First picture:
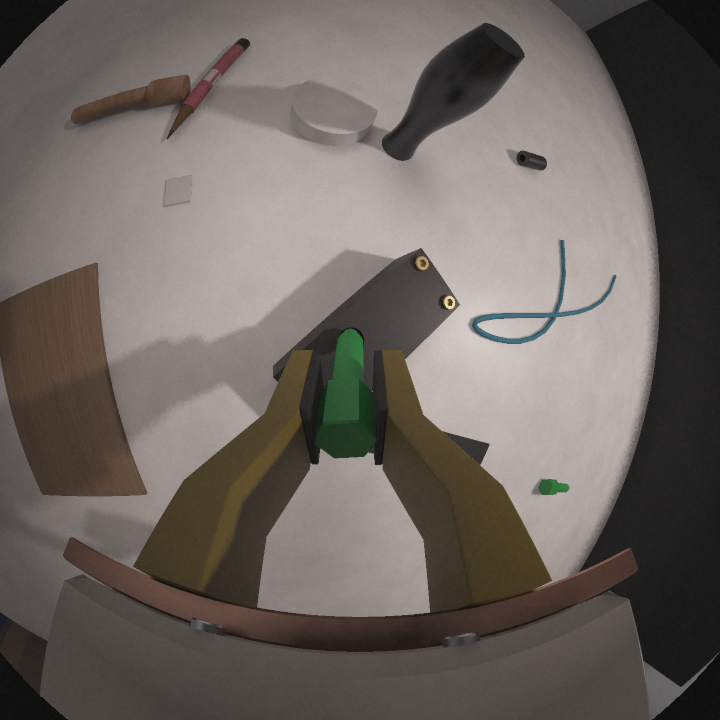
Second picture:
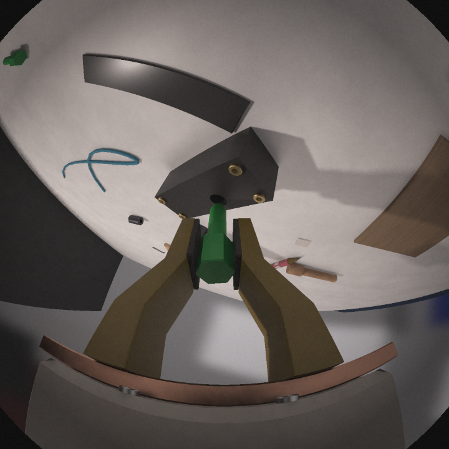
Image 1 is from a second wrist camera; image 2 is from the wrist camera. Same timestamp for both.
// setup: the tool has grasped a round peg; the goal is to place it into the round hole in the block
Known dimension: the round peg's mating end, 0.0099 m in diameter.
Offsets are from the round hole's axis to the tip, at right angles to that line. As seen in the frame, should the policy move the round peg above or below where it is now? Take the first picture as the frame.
Below
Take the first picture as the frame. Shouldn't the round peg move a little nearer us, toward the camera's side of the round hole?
No
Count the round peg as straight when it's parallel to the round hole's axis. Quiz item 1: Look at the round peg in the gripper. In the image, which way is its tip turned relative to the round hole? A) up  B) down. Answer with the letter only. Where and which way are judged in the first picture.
A
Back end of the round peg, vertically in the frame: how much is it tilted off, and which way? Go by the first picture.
30°, down
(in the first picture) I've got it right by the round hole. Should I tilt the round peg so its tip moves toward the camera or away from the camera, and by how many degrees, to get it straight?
Tip toward the camera, 10°
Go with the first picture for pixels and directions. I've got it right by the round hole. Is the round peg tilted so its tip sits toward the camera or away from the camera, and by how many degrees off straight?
Tip away from the camera, 10°
